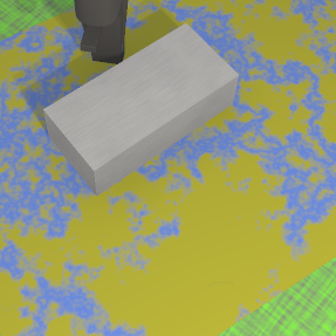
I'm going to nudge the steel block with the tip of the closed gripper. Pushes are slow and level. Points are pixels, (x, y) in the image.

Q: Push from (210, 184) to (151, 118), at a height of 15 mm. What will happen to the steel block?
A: It slides along with almost no turn.
